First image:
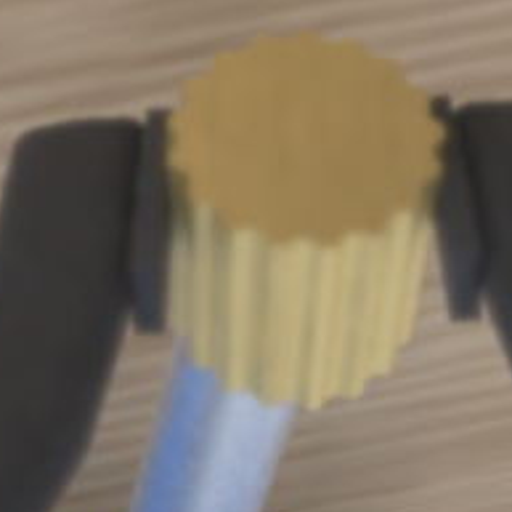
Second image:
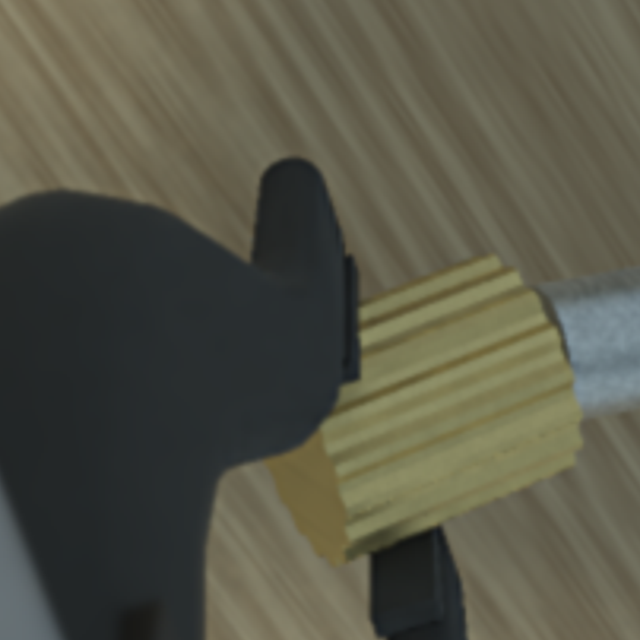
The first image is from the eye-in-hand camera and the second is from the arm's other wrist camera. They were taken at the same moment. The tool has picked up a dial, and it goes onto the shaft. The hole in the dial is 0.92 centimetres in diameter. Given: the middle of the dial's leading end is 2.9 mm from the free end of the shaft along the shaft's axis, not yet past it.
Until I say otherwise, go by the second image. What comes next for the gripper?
Swing the dial's rear end 10.4° toward the top of the picture, pivoting on its leading end. Shift the dial 3.7 mm away from the viewer. Then slide it straight on.
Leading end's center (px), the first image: (292, 303)
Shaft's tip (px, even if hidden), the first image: (264, 284)
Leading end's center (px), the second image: (522, 361)
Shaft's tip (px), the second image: (543, 355)
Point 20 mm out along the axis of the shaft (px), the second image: (241, 413)
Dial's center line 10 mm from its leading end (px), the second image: (378, 420)
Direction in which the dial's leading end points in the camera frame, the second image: [0.88, -0.32, 0.34]
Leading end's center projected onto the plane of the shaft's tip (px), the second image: (564, 353)
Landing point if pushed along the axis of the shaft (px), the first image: (282, 333)
